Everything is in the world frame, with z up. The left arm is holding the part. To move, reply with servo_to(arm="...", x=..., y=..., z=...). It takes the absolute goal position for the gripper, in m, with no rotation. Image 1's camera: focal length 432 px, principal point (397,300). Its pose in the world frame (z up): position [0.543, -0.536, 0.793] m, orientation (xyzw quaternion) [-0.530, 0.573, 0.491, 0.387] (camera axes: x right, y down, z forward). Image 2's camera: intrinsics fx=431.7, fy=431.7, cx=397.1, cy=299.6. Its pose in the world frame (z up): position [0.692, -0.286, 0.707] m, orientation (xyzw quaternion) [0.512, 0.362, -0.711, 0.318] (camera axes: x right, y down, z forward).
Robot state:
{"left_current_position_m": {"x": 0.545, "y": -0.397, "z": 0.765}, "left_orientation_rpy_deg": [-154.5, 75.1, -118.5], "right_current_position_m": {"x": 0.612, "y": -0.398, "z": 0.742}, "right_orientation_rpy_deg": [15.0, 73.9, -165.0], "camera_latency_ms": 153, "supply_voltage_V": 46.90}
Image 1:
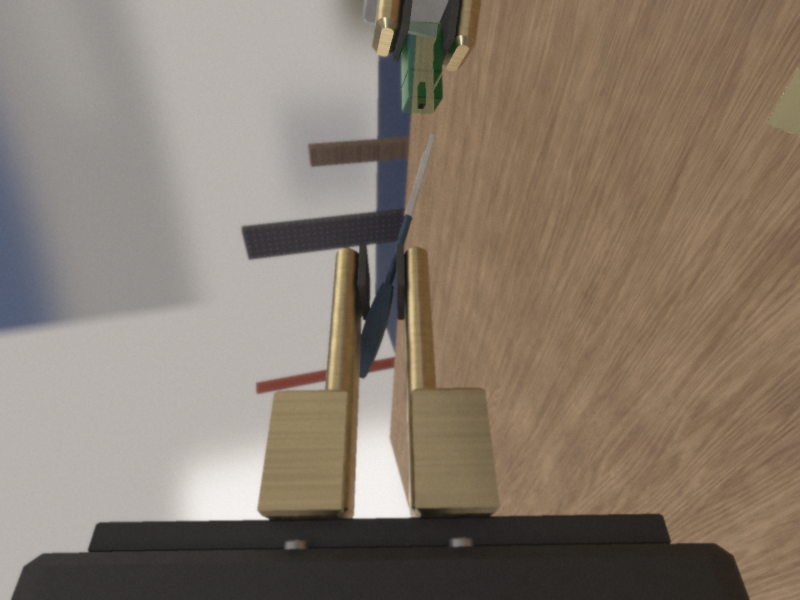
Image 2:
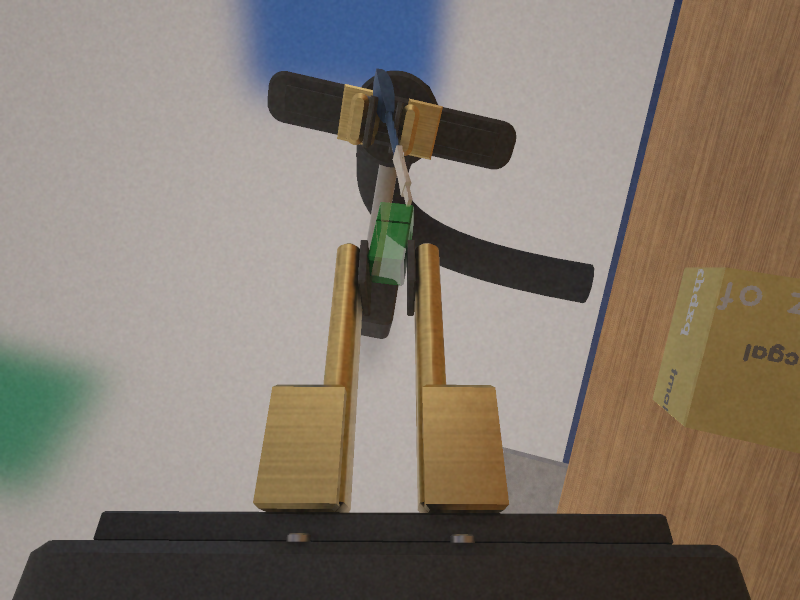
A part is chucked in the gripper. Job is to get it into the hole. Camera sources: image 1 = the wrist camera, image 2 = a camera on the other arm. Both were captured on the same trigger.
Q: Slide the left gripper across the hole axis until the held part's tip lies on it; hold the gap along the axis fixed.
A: servo_to(arm="left", x=0.545, y=-0.392, z=0.767)
